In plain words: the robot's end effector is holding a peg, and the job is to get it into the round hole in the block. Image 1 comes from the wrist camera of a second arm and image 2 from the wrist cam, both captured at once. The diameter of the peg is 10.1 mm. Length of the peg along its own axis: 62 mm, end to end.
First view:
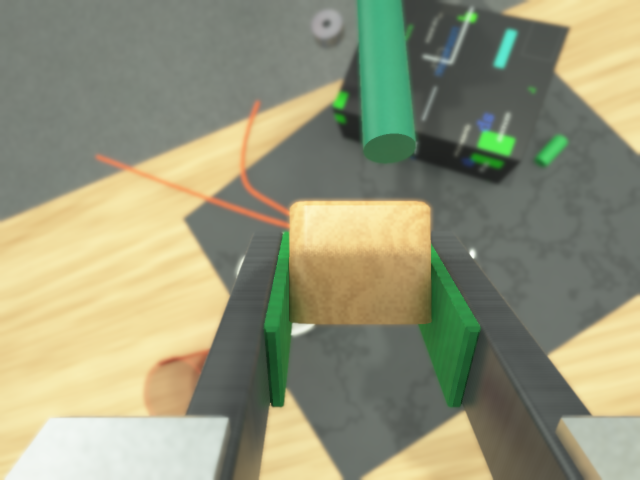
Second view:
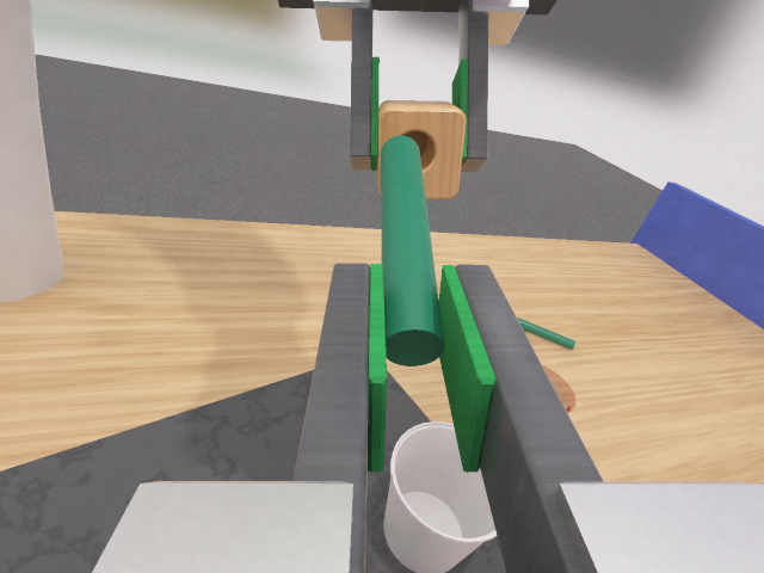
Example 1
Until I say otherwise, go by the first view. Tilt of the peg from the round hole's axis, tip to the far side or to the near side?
near side

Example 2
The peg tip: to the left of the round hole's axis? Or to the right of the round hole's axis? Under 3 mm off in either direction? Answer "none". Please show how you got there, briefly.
Tip at (389, 149), round hole at (363, 209)
Gap along the axis ≈ 11.3 mm
Pushed straight in, it lands at (389, 208)
Its miss has a component of 26.1 px right
Scale that way ≈ 5.23 px/mm
Offset = 26.1 / 5.23 = 5.0 mm
Final answer: right

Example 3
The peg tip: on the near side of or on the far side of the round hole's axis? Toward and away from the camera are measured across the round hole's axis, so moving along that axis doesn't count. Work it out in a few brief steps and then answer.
The first view: tip at (389, 149), round hole at (363, 209)
The second view: tip at (400, 153), round hole at (414, 152)
Let g be the gap along the axis, d the offset away from the first view's camera, and s the offset to the right in the first view
s ≈ 5.0 mm
In the first view it looks 11.4 mm out along the axis: 0.99 g - 0.12 d = 11.4
In the second view it looks -1.2 mm out along the axis: 0.22 g + 0.81 d - 0.54 s = -1.2
Solving: g = 11.4 mm, d = -1.2 mm
Final answer: near side
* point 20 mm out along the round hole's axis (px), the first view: (363, 109)
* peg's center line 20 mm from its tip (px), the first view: (383, 68)
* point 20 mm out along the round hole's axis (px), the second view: (421, 169)
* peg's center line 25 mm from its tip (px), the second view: (404, 212)
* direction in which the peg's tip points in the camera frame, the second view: [0.00, -0.72, 0.69]
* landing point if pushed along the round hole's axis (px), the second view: (398, 145)

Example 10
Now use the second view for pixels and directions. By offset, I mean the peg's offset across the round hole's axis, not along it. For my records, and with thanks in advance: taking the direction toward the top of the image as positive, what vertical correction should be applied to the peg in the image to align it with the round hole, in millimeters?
-2.0 mm

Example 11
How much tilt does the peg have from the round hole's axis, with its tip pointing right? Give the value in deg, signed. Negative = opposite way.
1
